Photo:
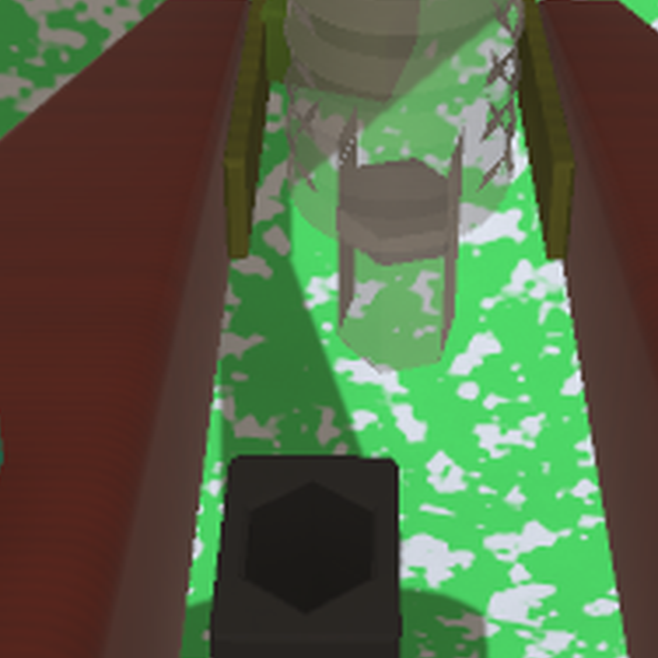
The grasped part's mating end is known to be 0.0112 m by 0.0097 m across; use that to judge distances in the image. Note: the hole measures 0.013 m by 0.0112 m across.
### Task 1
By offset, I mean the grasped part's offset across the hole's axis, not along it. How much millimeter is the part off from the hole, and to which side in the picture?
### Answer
7.9 mm to the right
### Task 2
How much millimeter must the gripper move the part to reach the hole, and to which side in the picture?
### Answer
7.9 mm to the left
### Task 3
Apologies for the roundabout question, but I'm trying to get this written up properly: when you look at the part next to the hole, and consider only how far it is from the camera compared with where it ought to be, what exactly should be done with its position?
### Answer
Move it closer to the camera
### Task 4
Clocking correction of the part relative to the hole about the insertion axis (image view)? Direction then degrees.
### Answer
CCW 17 deg
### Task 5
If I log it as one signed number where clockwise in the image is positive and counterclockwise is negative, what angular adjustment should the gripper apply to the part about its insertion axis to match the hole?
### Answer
-17°
